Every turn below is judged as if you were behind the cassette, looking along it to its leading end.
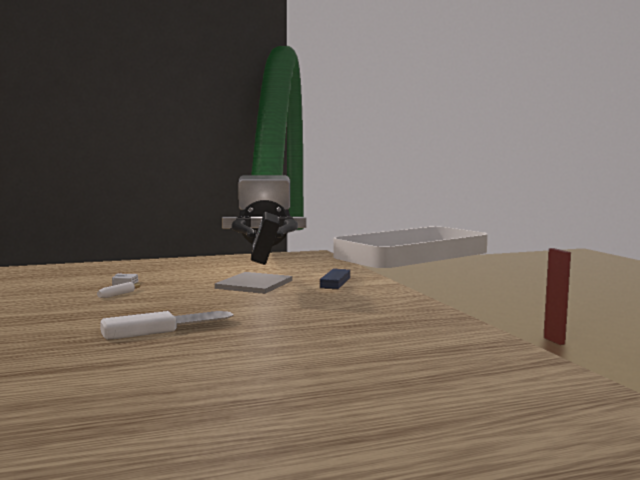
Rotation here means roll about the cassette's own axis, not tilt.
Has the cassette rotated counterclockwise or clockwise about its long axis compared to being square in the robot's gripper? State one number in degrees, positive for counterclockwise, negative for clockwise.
19
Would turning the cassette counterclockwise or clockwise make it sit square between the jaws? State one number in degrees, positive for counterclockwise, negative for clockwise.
-19
